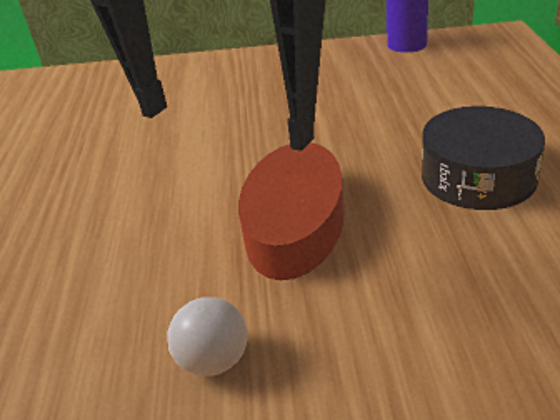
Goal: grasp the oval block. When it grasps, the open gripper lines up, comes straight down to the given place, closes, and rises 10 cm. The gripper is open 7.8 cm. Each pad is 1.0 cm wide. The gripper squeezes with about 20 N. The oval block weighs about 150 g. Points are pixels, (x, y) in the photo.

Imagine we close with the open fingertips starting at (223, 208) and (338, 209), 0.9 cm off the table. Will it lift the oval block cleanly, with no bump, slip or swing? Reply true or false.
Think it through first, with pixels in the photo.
Way in: a finger hits the oval block at (336, 192).
Answer: false
